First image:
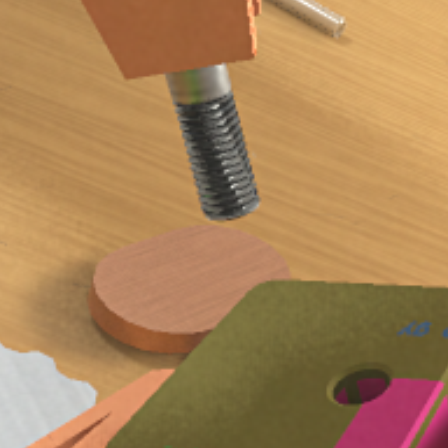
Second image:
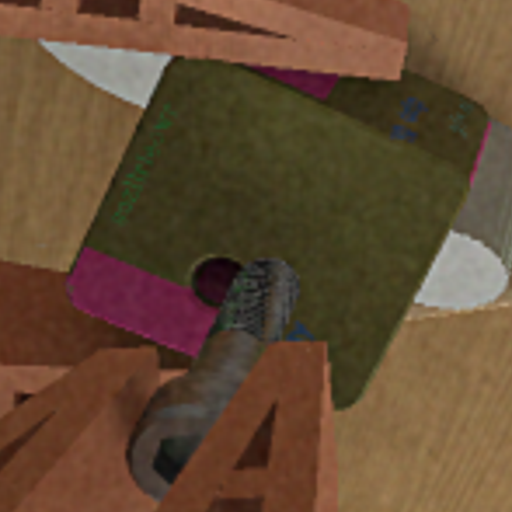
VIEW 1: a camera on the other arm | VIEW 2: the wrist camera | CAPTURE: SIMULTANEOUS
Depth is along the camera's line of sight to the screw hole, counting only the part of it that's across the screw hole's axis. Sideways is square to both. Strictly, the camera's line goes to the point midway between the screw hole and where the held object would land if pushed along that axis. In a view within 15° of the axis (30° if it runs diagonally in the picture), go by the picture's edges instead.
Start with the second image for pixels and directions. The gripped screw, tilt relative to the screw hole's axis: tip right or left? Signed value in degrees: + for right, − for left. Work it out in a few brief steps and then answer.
Tip at (268, 283)
20 mm back along its center line: (203, 424)
If it were straight, that would be at (191, 421)
The difference has a component of 11.6 px right
At about 15.27 px/mm, that's 11.6 / 15.27 = 0.8 mm
Its rear end leans asin(0.8 / 20) = 2° that way, so its tip points left
So: -2
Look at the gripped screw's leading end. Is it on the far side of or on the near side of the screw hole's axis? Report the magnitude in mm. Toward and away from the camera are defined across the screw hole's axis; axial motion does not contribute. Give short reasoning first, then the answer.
The second image: tip at (268, 283), screw hole at (219, 285)
The first image: tip at (232, 209), screw hole at (360, 383)
Let g be the gap along the axis, d the offset away from the second image's camera, and s the offset to the right in the second image
s ≈ 3.4 mm
In the second image it looks -1.7 mm out along the axis: 0.51 g + 0.86 d - 0.02 s = -1.7
In the first image it looks 18.6 mm out along the axis: 0.8 g - 0.36 d + 0.47 s = 18.6
Solving: g = 16.1 mm, d = -11.4 mm
So: near side, 11.4 mm
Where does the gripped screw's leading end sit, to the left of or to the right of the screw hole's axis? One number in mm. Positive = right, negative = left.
3.4
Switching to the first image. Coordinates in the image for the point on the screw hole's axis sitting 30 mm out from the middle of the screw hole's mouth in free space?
(287, 91)
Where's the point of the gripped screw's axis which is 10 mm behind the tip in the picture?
(206, 109)
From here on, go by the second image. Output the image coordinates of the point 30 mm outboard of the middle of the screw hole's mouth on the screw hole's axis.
(99, 479)
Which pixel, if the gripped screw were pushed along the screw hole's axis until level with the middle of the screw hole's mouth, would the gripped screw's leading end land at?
(314, 200)
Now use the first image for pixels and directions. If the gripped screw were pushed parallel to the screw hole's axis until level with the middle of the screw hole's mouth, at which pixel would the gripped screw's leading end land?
(272, 348)
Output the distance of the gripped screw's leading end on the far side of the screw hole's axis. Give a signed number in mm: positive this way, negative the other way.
9.9
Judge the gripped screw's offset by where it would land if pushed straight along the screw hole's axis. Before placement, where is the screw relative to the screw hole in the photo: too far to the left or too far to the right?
It's too far to the left.
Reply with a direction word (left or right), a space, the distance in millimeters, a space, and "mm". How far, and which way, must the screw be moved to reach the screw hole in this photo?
right 6.6 mm
